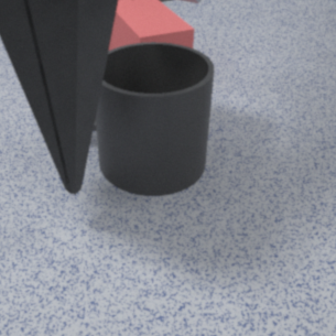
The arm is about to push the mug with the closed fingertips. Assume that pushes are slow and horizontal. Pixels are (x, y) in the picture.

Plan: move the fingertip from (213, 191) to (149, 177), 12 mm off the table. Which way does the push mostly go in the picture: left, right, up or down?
left

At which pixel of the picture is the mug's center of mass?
(144, 122)

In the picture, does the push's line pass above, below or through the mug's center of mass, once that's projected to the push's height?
Below it

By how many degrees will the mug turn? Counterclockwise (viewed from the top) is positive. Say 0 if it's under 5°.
-27
